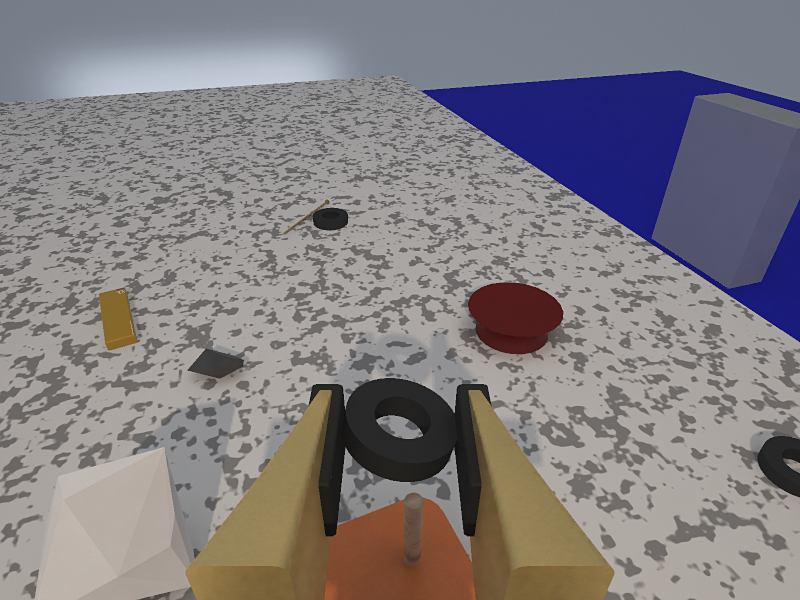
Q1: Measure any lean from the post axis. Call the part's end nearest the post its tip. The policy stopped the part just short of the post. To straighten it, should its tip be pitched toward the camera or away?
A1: Its tip should be pitched away from the camera.

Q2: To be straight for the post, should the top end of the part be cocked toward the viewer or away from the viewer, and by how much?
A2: Toward the viewer, 3°

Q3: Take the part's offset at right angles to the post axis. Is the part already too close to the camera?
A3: Yes

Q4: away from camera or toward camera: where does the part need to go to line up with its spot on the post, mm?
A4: away from camera, 14.2 mm

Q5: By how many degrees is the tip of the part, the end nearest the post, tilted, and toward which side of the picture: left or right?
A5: 13° to the left

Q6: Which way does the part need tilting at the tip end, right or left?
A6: Right

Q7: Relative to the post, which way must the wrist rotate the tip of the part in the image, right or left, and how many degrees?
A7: Right, 13 degrees

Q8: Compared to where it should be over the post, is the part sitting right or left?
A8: left

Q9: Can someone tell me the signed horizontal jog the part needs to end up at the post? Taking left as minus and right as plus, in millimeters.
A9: +5.0 mm

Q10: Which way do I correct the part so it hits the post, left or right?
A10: right
